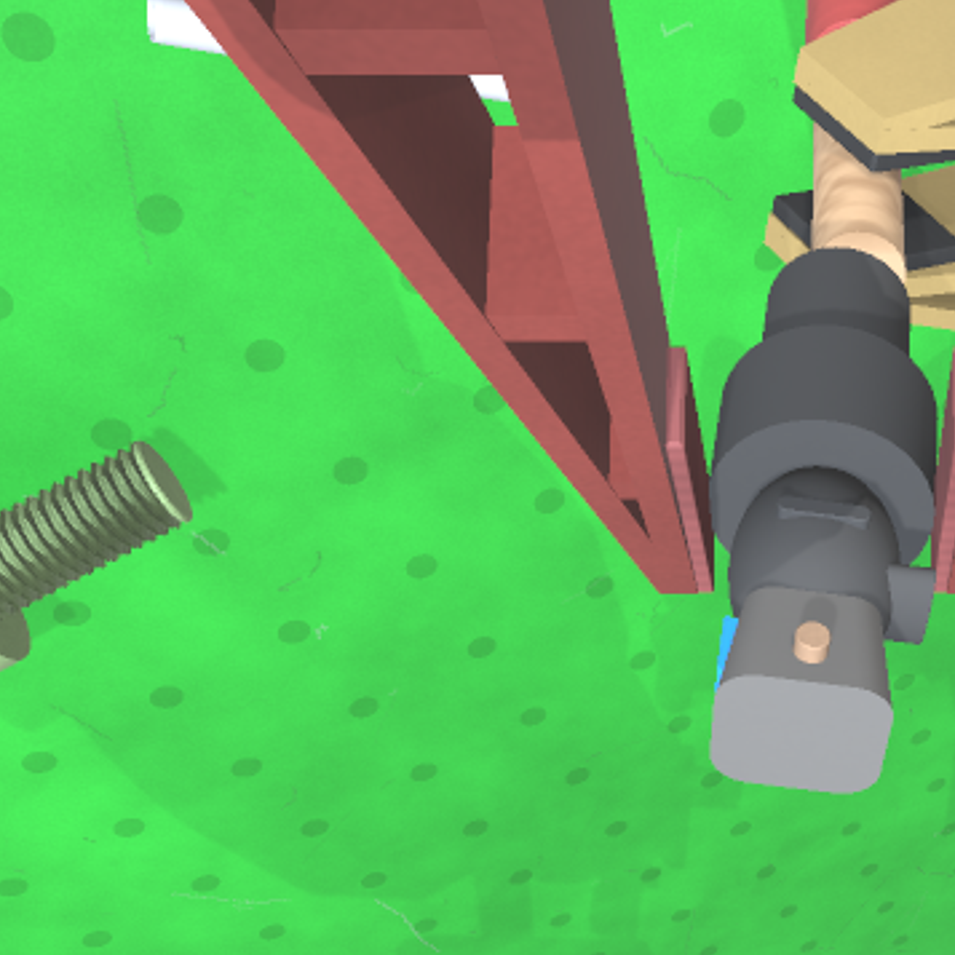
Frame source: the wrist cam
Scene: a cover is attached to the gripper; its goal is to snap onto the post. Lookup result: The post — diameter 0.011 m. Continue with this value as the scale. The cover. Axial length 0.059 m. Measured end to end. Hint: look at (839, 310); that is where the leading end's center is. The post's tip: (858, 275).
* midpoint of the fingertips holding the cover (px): (822, 551)
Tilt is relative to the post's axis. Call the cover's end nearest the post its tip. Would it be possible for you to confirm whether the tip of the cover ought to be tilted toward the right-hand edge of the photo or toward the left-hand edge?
It ought to be tilted toward the left-hand edge.
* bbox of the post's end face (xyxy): [811, 232, 905, 317]
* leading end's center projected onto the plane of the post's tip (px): (838, 238)
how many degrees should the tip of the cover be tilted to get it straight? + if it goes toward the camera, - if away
-2°
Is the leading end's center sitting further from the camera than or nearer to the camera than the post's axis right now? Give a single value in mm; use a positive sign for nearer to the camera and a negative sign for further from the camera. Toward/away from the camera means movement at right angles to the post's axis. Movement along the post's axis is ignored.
+4.7
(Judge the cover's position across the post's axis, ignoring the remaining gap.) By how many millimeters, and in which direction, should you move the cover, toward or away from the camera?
4.7 mm away from the camera
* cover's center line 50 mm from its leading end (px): (806, 657)
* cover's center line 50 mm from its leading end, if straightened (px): (839, 643)
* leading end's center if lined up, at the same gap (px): (859, 347)
